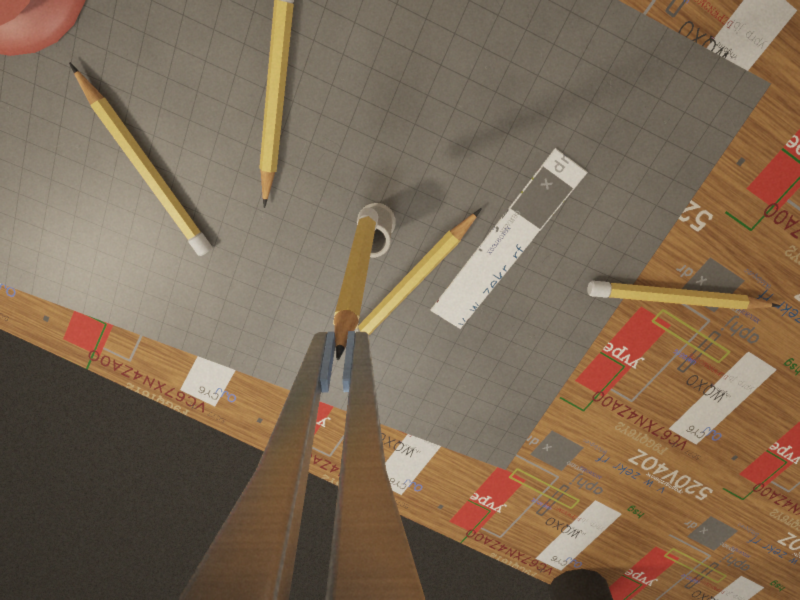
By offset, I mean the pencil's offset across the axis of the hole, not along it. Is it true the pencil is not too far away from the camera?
Yes
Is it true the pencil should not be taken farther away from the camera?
No
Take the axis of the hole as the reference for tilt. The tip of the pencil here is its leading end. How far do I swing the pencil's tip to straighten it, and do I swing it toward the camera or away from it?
5°, away from the camera
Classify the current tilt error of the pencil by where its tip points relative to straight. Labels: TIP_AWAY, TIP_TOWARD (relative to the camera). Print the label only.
TIP_TOWARD
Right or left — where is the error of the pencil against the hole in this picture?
Left
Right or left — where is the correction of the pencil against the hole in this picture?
Right
